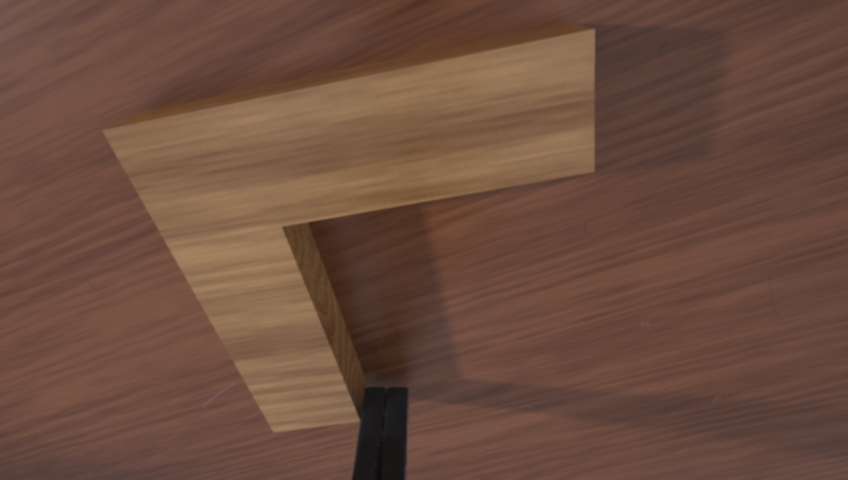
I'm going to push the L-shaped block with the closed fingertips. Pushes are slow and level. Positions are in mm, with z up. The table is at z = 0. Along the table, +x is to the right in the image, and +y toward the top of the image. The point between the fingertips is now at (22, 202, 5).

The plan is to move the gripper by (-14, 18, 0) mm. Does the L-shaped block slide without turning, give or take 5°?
No

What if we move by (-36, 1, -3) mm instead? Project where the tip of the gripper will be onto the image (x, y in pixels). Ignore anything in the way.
(269, 386)

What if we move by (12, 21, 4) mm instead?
(428, 357)

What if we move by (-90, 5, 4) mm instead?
(67, 398)
